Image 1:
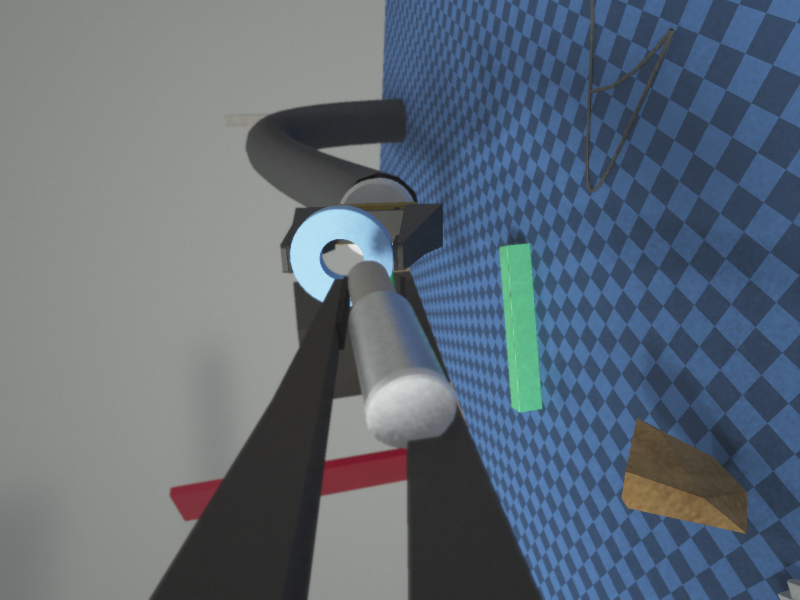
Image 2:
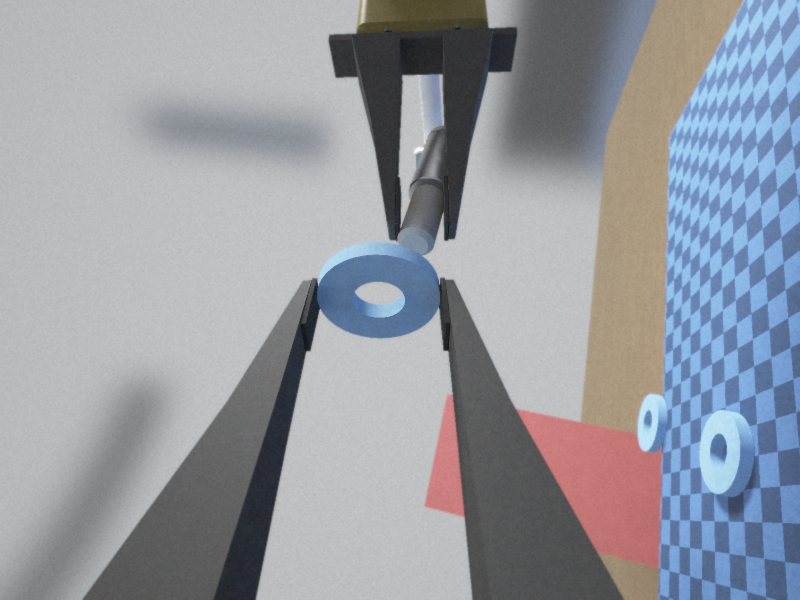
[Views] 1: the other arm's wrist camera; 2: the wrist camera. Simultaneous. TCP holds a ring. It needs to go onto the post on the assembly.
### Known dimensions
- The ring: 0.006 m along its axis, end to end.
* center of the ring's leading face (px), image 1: (341, 260)
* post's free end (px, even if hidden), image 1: (367, 277)
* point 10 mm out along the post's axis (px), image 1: (363, 267)
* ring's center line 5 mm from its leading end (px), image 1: (343, 256)
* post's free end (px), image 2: (414, 245)
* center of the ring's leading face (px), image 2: (379, 287)
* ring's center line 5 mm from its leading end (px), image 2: (378, 297)
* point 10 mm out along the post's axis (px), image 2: (409, 262)
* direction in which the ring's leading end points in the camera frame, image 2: [0.00, -0.74, 0.68]
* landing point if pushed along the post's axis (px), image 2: (397, 236)
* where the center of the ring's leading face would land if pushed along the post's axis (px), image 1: (348, 287)
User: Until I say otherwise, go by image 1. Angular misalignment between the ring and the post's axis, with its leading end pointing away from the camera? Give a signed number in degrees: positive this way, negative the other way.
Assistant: -4
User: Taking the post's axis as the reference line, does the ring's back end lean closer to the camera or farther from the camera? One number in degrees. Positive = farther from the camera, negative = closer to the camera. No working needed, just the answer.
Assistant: +4
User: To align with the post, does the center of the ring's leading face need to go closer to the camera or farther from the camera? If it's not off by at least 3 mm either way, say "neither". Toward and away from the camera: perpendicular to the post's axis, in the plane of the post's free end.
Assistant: neither
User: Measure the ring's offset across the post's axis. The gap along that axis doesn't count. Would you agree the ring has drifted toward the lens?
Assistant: No
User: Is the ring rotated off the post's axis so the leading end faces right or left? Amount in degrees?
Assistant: 12 degrees left
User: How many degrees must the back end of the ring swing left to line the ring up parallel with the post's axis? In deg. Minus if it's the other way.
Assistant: +12
